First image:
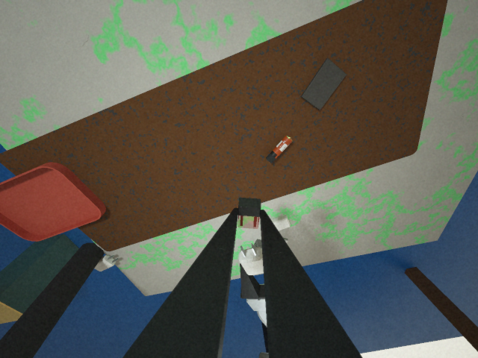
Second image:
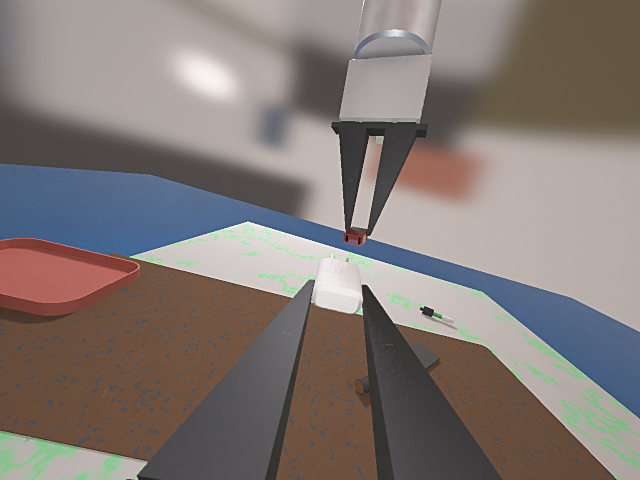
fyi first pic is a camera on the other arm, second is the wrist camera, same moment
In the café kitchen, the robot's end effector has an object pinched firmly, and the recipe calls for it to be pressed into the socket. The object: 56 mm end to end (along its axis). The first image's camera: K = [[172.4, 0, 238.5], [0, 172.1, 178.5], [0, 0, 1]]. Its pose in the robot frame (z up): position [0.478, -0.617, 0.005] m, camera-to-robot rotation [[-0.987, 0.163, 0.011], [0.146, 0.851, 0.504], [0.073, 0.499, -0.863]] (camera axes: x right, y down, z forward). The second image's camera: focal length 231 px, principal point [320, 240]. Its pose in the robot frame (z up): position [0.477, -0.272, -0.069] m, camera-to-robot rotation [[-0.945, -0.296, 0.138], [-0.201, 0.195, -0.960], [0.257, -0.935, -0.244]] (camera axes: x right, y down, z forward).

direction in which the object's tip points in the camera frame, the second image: [0.10, -0.36, 0.93]
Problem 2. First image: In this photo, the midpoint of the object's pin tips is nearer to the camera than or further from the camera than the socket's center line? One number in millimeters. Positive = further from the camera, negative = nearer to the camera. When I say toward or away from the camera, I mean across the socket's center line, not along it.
+2.7
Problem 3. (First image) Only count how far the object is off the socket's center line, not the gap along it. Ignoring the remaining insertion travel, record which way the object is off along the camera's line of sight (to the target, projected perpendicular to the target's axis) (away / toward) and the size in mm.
Away, 2.7 mm
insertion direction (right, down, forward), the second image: [0.38, -0.28, 0.88]
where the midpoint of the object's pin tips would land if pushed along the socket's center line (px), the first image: [248, 221]
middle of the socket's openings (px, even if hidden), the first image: [248, 223]
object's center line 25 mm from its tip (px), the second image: [338, 274]
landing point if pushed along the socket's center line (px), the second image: [353, 242]
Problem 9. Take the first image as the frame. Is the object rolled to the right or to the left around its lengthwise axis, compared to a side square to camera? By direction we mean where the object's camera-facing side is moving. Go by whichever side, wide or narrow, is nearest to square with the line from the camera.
left
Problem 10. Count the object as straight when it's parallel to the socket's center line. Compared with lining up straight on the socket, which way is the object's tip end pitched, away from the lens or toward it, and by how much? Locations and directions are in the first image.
Toward the lens, 3°
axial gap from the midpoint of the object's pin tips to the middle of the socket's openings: 46.4 mm
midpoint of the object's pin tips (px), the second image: [338, 259]
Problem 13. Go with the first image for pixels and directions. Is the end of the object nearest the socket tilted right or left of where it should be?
left
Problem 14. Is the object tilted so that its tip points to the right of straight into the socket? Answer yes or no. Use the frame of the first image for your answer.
no
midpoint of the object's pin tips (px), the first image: [246, 247]
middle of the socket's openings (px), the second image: [353, 239]
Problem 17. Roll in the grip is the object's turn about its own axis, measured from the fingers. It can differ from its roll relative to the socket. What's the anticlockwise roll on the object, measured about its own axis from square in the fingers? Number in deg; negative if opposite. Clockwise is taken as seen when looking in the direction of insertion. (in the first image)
-8
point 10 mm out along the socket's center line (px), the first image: [247, 229]
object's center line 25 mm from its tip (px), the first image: [251, 257]
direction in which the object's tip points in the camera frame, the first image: [-0.27, -0.74, -0.61]
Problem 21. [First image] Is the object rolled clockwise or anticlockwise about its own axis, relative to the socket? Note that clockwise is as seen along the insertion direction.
clockwise
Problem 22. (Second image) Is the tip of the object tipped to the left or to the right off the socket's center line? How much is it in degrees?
16° left
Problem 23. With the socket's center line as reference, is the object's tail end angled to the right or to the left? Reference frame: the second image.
right
